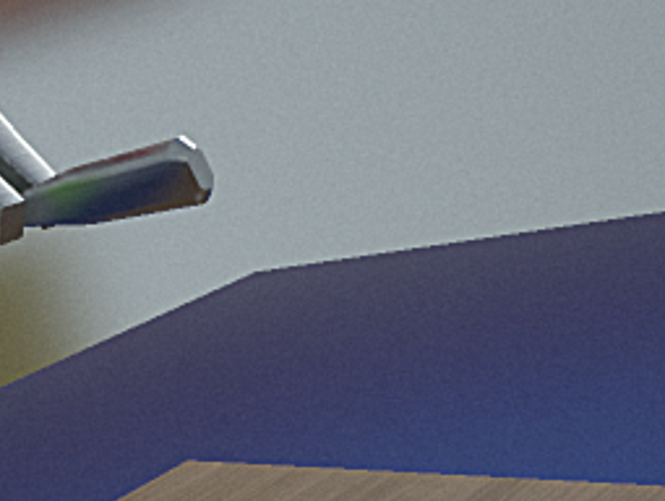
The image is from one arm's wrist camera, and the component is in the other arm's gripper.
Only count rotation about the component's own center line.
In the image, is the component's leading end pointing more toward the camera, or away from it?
toward
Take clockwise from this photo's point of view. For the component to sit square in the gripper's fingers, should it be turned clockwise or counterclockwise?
clockwise
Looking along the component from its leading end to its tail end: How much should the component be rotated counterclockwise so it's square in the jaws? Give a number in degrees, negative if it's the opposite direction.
-12.1
